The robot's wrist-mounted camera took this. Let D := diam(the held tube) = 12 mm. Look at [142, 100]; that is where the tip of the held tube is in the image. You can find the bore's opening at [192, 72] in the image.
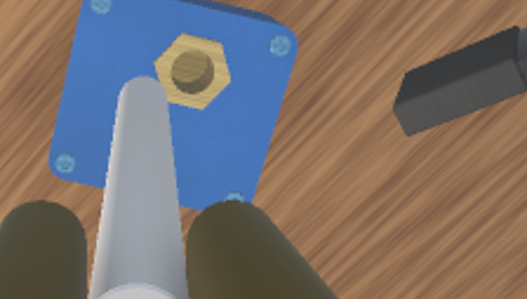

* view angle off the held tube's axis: 11°
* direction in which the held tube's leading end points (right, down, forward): [0.05, -0.33, 0.94]
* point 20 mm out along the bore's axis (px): [199, 84]
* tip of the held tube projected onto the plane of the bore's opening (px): [138, 73]
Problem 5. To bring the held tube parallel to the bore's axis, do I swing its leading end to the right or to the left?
left
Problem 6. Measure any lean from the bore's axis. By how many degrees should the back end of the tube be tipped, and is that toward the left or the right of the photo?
2°, toward the right.
